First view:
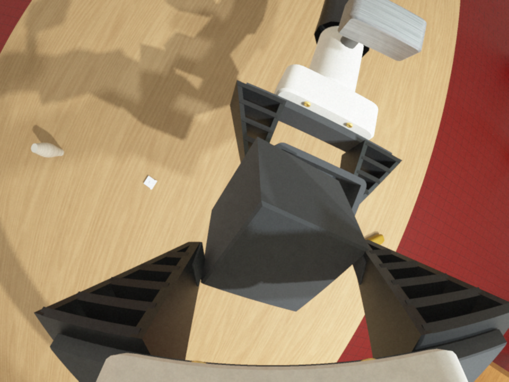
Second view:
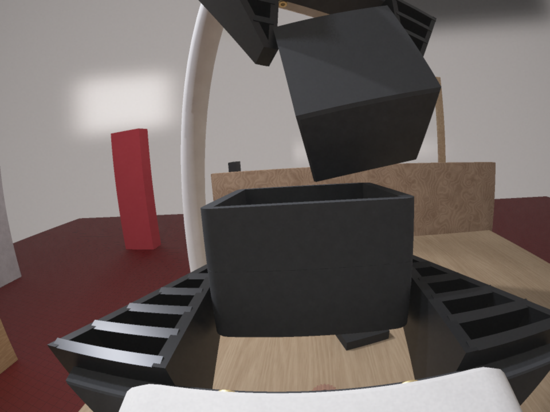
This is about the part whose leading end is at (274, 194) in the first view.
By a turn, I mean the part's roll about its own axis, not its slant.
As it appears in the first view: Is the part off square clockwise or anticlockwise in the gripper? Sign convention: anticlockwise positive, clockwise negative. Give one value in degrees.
-33
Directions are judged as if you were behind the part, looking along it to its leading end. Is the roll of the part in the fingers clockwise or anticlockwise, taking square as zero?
Clockwise
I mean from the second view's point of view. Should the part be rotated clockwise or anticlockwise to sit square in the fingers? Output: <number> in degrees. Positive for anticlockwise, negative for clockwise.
-33
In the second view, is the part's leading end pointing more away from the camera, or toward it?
Toward
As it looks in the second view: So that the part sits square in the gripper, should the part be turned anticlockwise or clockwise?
Clockwise
